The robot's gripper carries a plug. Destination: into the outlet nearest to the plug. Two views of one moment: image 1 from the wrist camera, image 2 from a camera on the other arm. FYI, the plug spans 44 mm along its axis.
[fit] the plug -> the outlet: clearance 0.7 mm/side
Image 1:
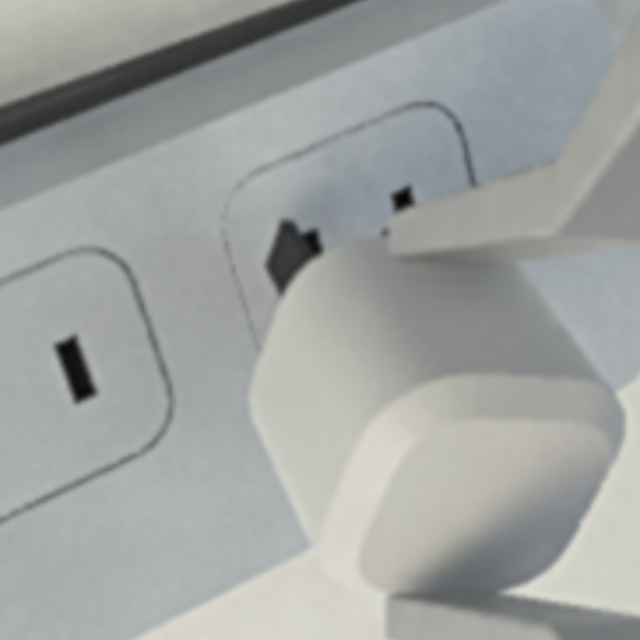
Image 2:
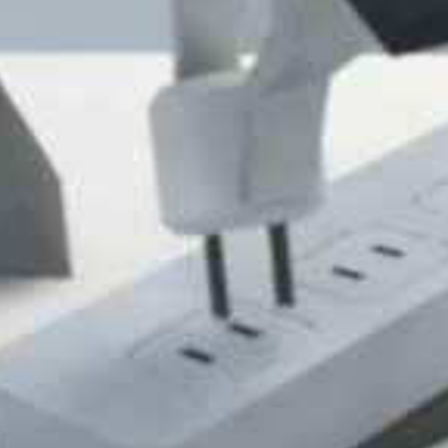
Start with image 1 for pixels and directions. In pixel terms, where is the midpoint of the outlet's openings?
[361, 240]
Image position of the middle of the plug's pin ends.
[329, 246]
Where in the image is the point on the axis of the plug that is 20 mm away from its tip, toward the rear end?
[393, 354]
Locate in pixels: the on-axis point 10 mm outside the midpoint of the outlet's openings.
[404, 259]
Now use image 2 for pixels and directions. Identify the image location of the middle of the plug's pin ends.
[253, 312]
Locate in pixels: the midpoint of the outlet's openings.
[220, 342]
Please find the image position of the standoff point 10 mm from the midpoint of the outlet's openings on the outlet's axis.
[219, 295]
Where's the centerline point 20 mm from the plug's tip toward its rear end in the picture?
[242, 206]
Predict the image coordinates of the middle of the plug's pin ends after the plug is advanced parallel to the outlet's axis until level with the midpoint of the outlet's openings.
[254, 335]
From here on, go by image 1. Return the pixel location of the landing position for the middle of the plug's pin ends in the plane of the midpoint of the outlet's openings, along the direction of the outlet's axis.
[310, 237]
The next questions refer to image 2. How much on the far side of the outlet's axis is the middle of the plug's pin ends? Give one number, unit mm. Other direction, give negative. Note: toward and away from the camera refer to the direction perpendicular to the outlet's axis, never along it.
2.4
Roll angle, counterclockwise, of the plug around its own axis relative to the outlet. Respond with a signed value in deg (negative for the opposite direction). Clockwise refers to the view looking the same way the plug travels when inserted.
-26.9
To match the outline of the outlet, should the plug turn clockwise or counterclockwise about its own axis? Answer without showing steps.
counterclockwise
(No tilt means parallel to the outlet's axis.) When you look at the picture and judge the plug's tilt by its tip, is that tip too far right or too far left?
The tip is too far right.
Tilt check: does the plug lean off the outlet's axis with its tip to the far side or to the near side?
near side
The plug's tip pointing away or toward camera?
toward
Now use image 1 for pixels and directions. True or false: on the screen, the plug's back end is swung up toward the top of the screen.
False
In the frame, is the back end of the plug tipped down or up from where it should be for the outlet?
down
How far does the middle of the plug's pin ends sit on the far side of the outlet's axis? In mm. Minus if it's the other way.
-6.4
